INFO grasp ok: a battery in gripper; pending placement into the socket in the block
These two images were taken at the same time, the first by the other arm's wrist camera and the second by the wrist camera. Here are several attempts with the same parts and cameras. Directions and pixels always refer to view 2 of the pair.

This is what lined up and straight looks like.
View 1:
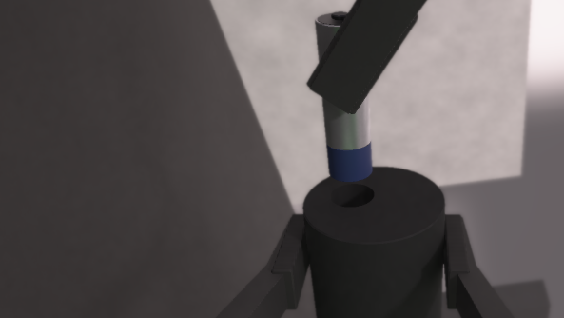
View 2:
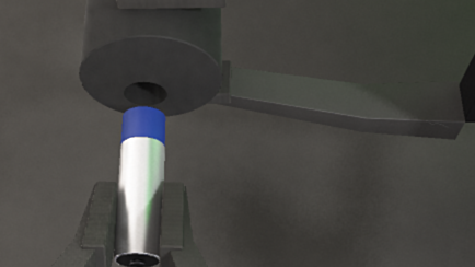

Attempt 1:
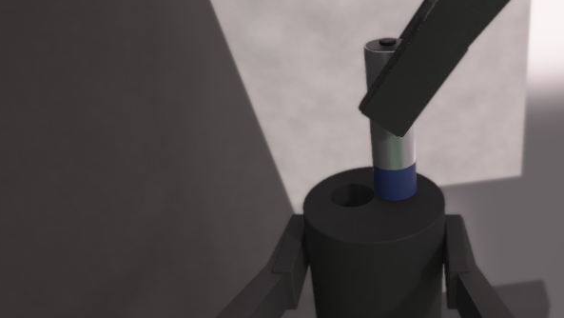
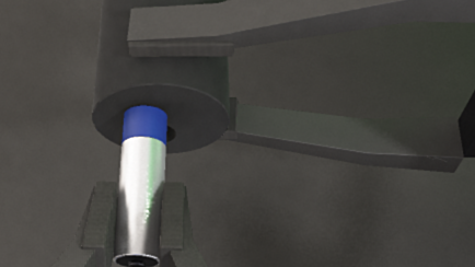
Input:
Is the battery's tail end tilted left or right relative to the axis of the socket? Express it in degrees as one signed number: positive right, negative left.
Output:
-1
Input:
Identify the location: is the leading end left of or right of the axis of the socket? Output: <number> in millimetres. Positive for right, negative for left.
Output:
-3.5
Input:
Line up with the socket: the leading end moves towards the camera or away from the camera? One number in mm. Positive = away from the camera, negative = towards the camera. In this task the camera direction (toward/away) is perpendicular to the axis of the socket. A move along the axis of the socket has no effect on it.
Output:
14.3

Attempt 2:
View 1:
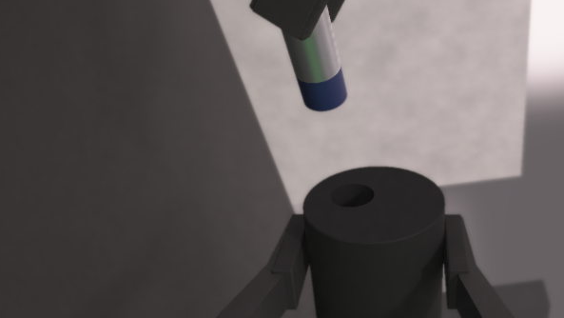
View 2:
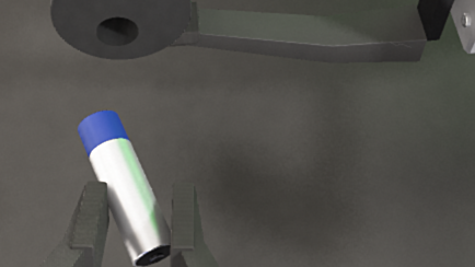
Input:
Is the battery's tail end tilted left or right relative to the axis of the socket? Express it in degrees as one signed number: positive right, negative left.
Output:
18
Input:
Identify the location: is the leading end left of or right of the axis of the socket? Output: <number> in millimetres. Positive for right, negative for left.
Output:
-8.1
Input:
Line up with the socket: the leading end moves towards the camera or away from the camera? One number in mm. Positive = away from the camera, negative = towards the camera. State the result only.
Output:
-9.1

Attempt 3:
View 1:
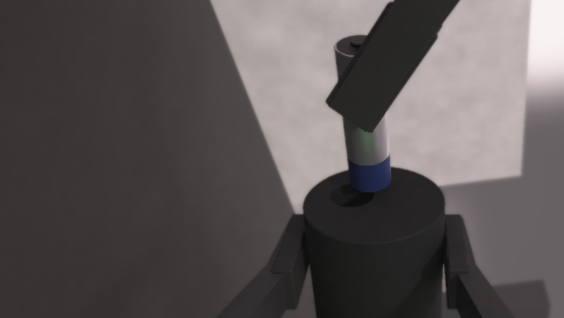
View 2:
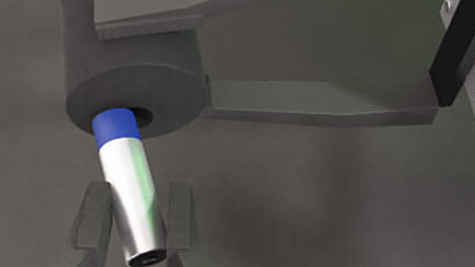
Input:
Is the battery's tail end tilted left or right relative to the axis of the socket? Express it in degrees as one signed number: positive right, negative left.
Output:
8
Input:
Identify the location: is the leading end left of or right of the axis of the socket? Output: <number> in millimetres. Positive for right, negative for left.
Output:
-6.5
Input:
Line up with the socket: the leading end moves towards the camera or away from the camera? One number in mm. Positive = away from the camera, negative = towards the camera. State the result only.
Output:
5.1

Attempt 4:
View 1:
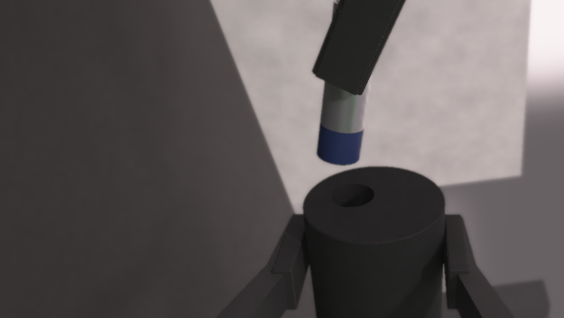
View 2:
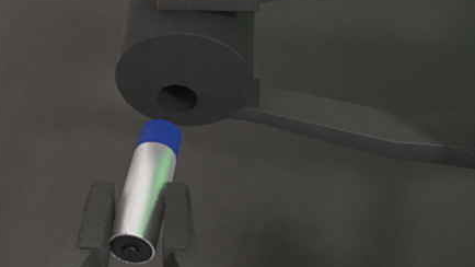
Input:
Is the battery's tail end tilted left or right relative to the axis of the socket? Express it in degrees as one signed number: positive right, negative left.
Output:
-5
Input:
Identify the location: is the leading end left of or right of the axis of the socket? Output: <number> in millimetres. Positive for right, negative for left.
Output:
-4.1
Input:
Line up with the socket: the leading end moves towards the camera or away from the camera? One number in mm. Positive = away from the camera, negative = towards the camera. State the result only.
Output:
-5.3

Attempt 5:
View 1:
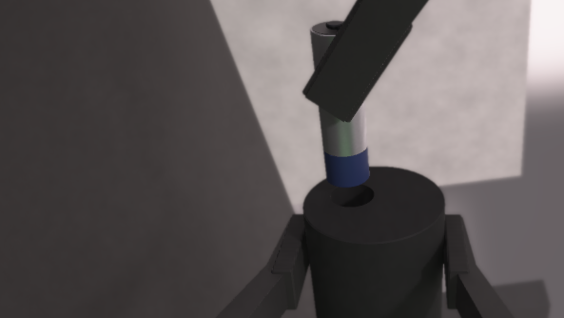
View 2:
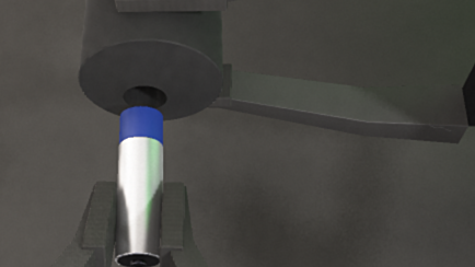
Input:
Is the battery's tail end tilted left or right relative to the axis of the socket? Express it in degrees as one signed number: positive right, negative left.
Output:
1
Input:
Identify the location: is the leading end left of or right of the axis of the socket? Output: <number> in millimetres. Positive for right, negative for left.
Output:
-0.9
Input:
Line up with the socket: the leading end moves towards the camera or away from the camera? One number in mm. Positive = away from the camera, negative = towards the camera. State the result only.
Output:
-1.4
